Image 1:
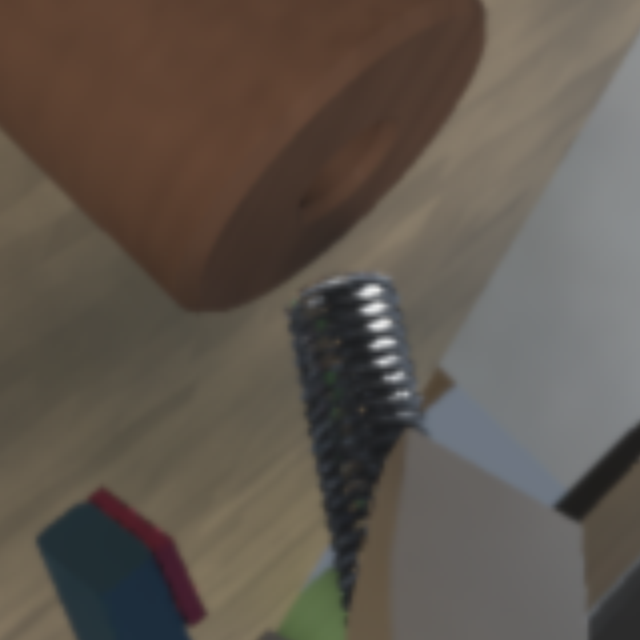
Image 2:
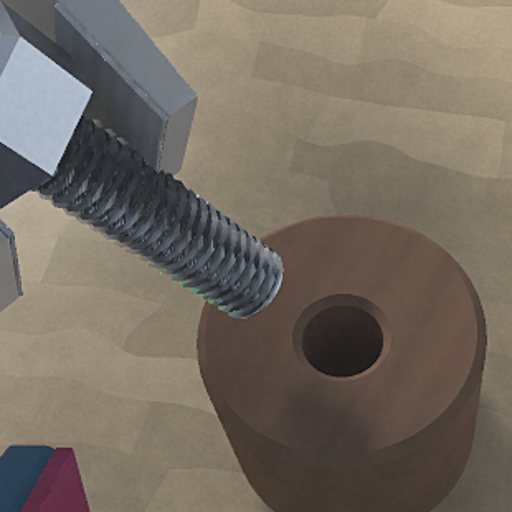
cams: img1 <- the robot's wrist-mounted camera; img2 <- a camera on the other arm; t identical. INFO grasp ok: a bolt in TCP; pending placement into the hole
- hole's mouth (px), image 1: [347, 170]
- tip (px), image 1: [340, 295]
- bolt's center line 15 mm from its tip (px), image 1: [368, 430]
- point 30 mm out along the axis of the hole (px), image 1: [544, 355]
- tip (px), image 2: [255, 285]
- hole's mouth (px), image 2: [342, 336]
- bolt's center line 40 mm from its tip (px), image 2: [20, 125]
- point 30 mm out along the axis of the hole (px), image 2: [326, 222]
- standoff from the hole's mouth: 10.9 mm
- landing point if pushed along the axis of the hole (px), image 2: [265, 322]
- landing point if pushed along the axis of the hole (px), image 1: [267, 226]

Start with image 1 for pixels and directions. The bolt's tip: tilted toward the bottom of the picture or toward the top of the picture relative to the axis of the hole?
up

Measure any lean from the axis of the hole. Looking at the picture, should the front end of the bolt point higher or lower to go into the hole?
lower

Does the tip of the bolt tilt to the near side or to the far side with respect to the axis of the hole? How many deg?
far side, 17°

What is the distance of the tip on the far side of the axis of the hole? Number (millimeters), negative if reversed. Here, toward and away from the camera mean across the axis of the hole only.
-7.4

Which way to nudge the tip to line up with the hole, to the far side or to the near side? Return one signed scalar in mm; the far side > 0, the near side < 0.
7.4
